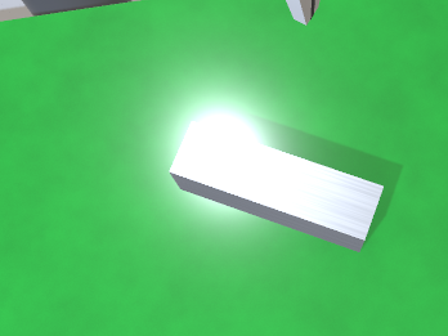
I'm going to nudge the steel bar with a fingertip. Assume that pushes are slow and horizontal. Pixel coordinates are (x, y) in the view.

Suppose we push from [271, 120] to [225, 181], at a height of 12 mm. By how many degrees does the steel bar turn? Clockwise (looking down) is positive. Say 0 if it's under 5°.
-30
